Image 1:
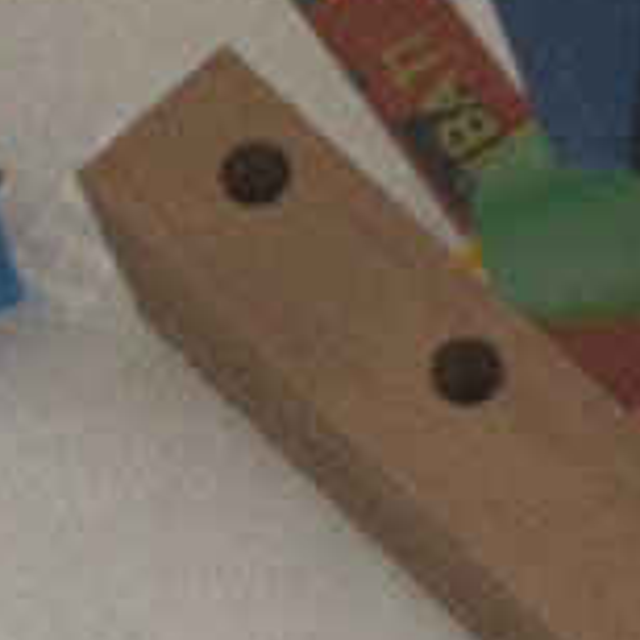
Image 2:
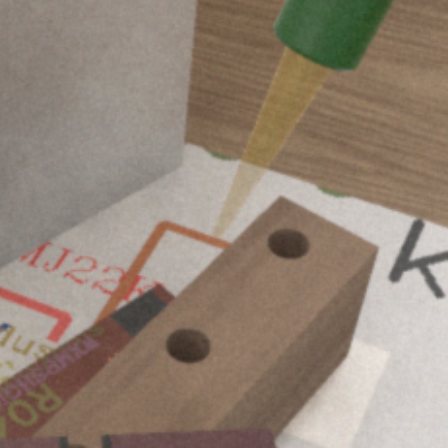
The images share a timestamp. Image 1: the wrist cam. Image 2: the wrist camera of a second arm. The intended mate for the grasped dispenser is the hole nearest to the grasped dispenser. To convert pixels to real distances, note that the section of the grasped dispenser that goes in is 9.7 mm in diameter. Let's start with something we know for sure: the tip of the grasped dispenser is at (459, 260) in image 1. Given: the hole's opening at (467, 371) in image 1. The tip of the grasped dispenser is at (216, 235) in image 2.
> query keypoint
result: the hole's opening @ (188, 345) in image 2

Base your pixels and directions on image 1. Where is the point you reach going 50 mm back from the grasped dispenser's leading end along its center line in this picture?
(597, 213)
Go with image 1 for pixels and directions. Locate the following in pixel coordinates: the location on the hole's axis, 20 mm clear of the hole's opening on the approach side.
(462, 297)
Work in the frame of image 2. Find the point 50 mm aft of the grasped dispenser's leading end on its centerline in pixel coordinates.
(337, 3)
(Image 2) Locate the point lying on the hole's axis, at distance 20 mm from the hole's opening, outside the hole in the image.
(195, 285)
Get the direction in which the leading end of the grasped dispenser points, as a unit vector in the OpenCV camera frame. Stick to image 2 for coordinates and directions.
[-0.38, 0.77, 0.51]
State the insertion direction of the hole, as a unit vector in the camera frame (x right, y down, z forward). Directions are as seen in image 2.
[0.00, 0.61, 0.79]
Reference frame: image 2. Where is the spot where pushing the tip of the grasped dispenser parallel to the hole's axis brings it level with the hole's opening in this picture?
(202, 344)
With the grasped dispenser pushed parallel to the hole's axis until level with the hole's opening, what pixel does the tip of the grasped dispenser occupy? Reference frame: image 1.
(468, 394)
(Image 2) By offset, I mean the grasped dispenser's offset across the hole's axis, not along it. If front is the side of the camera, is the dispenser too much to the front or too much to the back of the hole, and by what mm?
Too much to the back, 1.0 mm.
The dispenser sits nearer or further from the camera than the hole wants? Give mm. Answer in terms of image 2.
Further, 1.0 mm.
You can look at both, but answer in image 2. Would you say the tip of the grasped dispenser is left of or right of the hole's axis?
right
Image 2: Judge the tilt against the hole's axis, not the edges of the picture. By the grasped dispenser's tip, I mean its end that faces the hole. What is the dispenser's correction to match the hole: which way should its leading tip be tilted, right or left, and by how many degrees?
Right, 19 degrees
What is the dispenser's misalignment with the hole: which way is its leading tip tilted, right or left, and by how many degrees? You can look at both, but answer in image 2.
Left, 19 degrees
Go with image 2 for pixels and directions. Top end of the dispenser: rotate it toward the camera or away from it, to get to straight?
Toward
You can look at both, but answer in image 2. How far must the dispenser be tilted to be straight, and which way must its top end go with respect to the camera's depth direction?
22 degrees, top end toward the camera
